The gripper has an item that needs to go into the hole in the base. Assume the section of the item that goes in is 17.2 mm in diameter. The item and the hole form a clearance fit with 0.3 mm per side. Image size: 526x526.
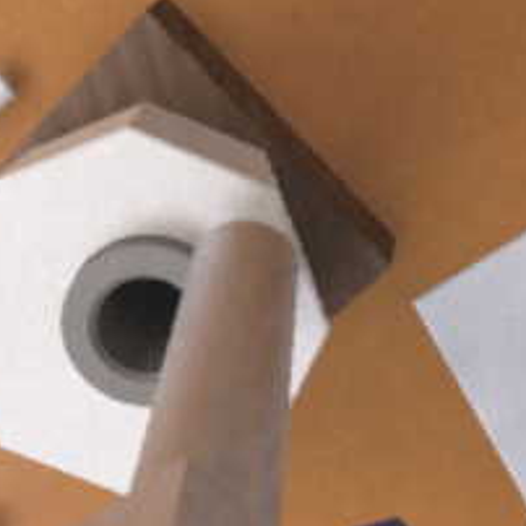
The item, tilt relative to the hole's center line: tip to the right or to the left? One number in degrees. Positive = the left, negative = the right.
-5
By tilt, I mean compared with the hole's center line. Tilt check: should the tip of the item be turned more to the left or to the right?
left
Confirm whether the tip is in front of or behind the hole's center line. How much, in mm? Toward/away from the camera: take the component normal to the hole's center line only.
in front, 13 mm
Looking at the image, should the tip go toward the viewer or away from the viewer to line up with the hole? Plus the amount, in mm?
away, 13 mm
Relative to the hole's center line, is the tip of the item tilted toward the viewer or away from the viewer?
toward
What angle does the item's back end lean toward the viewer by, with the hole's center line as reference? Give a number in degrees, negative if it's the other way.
-15
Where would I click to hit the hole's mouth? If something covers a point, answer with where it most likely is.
(147, 328)
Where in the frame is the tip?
(245, 267)
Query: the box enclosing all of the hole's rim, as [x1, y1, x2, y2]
[95, 279, 198, 375]
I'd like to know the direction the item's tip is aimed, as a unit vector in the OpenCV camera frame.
[0.17, -0.55, 0.82]
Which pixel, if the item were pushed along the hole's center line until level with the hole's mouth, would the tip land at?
(244, 261)
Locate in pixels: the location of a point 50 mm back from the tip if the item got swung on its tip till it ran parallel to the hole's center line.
(259, 401)
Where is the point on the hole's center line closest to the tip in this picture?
(145, 335)
